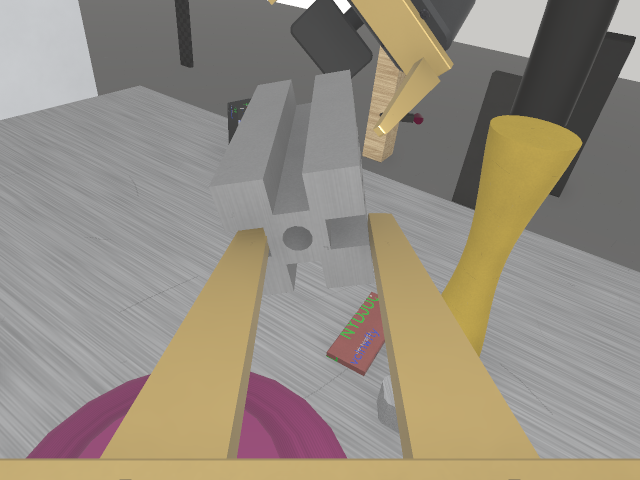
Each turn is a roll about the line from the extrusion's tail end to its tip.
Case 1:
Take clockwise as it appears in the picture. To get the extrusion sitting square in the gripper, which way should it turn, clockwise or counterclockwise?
Clockwise
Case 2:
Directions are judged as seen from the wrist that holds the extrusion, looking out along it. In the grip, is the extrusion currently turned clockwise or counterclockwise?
Counterclockwise
